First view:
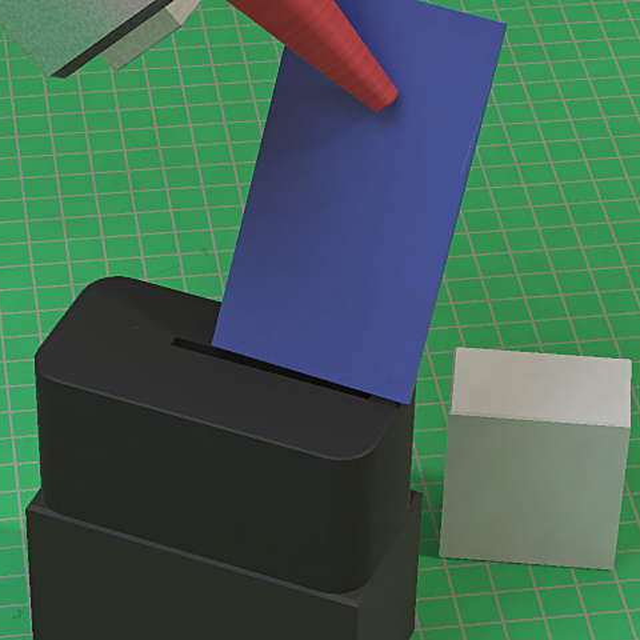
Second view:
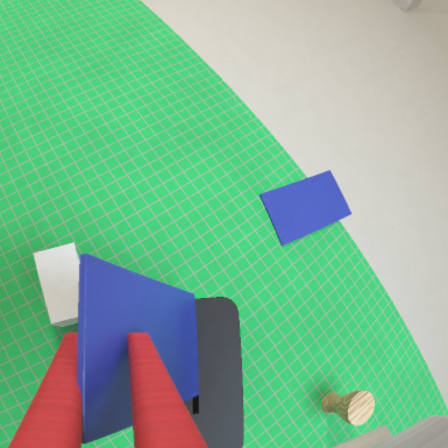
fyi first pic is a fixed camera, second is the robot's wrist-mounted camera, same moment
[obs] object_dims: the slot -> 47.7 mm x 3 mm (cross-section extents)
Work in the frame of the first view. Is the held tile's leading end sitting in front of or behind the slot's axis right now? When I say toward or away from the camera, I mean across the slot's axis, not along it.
In front

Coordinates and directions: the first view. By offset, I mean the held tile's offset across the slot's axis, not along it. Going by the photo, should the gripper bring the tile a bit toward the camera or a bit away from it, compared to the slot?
A bit away from the camera, 3.6 mm.

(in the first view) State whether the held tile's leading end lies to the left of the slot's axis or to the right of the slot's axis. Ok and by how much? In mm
8.7 mm right

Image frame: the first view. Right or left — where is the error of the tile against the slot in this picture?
Right

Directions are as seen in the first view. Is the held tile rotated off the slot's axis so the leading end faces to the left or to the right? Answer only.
Left

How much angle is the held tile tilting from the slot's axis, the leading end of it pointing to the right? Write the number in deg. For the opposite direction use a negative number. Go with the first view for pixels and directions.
-13

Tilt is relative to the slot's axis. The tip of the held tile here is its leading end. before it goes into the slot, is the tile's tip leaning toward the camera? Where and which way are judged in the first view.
yes

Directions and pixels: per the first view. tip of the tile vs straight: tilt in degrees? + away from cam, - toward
-29°

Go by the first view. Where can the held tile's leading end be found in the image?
(309, 374)

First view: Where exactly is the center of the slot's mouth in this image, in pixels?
(270, 367)

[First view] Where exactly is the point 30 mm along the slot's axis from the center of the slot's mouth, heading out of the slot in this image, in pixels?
(272, 261)

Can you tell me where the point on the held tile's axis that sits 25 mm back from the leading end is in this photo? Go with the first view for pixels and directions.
(337, 266)

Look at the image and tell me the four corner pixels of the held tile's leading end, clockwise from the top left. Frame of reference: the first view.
(211, 345), (214, 345), (410, 404), (407, 405)

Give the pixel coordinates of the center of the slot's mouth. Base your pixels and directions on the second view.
(194, 364)

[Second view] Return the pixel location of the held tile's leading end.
(194, 344)

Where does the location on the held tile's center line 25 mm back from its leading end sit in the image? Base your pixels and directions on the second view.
(175, 346)

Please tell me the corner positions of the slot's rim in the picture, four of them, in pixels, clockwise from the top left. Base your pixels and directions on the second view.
(189, 313), (195, 313), (199, 413), (192, 414)

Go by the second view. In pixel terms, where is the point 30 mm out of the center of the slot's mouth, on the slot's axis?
(214, 369)

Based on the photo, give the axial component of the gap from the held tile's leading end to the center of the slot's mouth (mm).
1.2

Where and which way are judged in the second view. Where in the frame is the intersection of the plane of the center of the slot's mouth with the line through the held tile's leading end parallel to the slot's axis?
(194, 344)

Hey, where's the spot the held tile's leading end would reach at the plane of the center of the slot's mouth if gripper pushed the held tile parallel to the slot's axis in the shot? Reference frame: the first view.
(309, 379)

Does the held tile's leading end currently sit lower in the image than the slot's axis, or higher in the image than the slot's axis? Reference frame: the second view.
Higher

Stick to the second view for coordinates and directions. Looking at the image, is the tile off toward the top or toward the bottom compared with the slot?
It's off toward the top of the image.
